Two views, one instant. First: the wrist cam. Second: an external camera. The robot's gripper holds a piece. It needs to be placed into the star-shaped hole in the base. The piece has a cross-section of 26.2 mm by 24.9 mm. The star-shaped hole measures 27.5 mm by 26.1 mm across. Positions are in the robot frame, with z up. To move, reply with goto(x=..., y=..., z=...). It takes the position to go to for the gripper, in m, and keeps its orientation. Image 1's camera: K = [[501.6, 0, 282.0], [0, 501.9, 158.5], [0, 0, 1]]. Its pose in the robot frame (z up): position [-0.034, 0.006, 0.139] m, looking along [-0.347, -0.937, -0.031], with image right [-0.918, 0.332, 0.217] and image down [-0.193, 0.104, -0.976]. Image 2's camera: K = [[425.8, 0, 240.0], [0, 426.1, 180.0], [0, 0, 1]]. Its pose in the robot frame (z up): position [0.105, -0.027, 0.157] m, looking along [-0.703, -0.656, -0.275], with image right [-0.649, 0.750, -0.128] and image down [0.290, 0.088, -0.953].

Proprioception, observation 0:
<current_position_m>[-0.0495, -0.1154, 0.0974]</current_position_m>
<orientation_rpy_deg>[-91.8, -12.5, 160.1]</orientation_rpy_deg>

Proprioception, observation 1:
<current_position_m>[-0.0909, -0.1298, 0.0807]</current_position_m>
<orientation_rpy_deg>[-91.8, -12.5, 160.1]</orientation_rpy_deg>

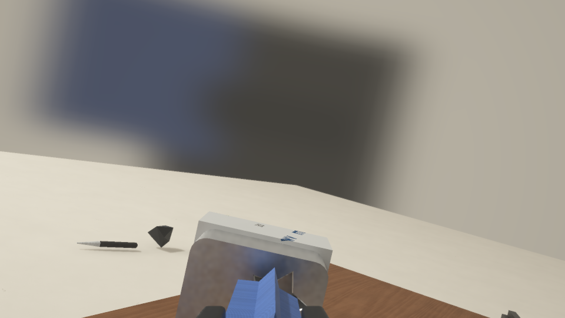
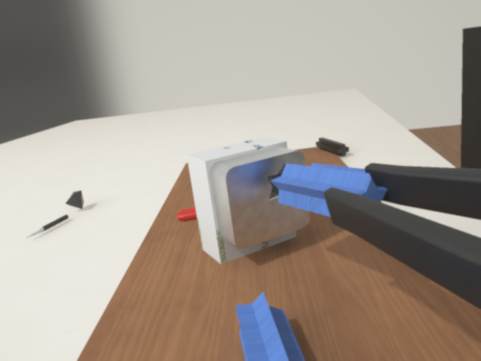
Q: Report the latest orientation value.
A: [-91.8, -12.5, 160.1]

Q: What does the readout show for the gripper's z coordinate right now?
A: 0.0807 m

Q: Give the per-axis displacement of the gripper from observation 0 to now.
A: [-0.0414, -0.0144, -0.0167]
